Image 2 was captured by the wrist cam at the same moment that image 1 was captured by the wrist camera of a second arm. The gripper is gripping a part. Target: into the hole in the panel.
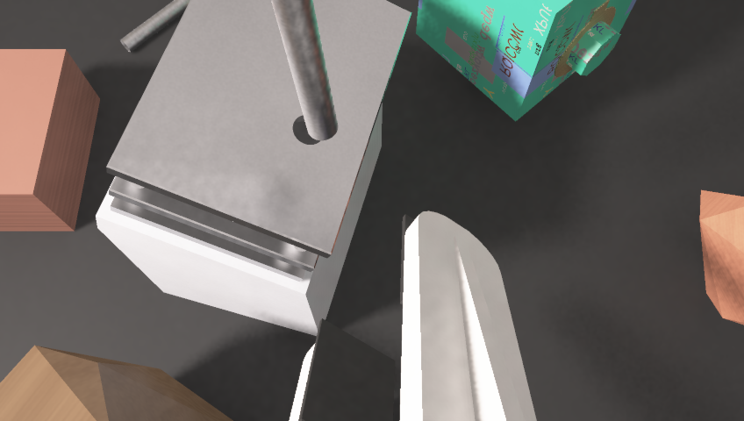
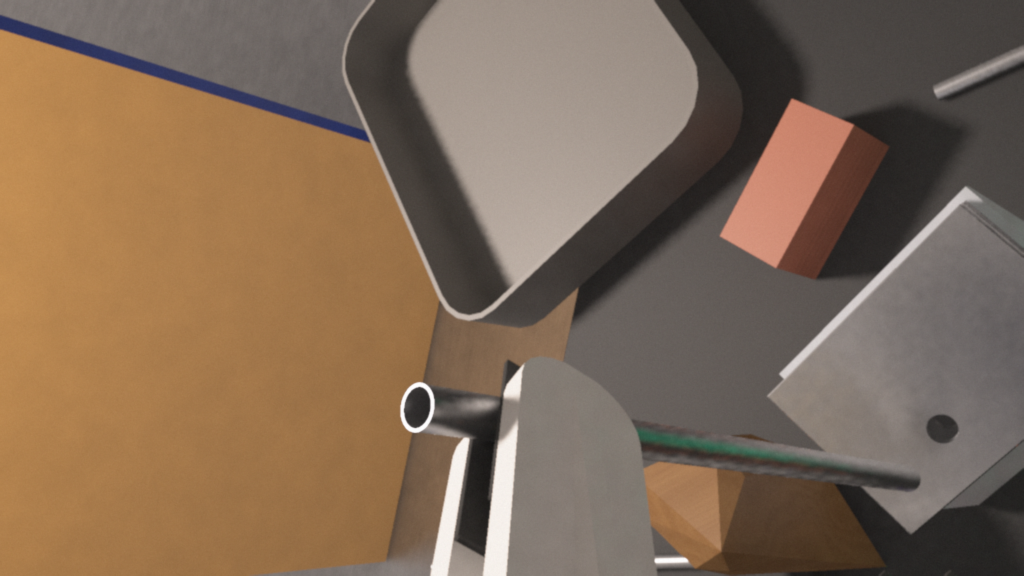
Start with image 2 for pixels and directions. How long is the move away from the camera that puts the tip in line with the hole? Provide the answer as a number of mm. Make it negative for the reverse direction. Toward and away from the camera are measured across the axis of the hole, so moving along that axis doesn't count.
-9

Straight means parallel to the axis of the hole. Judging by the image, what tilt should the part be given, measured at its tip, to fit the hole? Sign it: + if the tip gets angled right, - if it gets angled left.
-21°

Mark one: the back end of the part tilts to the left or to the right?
left

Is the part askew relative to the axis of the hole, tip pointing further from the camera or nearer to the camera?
Further

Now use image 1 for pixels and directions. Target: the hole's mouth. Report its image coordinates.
[308, 129]

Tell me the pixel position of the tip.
[322, 127]

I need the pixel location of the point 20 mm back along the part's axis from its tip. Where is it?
[308, 68]

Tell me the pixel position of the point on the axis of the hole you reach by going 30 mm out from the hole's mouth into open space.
[343, 73]

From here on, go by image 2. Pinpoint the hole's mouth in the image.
[942, 429]

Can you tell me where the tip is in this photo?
[907, 478]

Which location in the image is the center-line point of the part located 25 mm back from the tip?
[865, 472]

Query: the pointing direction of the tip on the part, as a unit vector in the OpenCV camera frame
[0.68, 0.20, 0.71]

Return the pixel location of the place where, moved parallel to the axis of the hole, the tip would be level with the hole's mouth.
[916, 454]

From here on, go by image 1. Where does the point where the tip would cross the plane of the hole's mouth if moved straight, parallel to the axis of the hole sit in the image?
[298, 165]
